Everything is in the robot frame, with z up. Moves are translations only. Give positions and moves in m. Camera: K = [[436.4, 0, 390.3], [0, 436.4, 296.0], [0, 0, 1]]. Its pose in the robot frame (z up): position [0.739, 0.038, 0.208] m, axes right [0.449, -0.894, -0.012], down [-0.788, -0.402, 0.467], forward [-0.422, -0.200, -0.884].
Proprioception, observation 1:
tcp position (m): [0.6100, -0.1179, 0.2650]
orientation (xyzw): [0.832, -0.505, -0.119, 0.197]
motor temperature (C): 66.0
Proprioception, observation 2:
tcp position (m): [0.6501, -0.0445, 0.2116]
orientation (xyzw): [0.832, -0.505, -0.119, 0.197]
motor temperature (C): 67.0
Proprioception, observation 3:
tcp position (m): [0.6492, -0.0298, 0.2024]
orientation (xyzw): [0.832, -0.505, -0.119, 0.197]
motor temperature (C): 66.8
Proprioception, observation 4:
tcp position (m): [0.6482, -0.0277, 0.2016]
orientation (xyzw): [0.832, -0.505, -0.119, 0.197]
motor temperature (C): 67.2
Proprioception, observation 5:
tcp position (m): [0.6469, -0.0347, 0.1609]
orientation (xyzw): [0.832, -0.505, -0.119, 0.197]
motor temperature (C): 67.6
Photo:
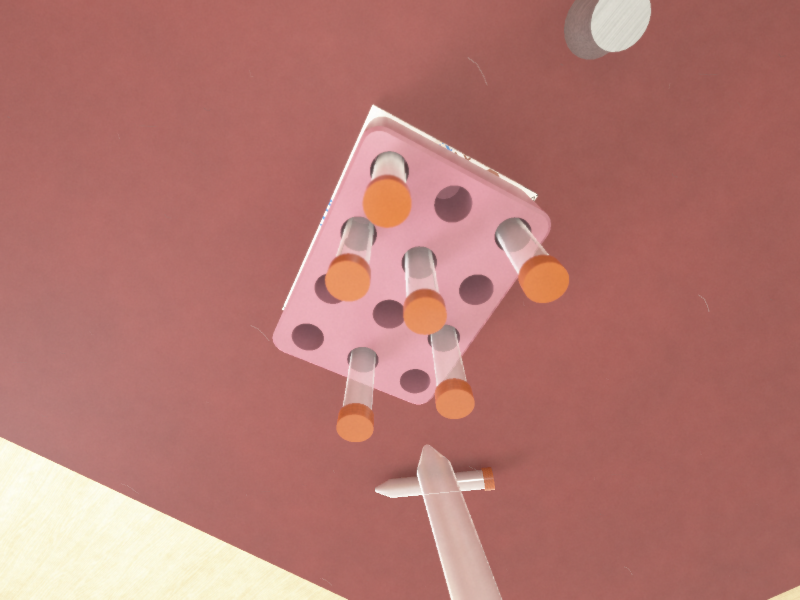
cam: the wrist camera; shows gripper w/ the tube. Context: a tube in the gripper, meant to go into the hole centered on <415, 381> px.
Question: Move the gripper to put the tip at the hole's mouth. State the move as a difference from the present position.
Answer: [-0.0138, -0.0049, -0.0550]
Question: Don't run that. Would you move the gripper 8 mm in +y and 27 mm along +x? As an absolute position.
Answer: [0.6739, -0.0267, 0.1609]
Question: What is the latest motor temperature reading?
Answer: 67.6 C
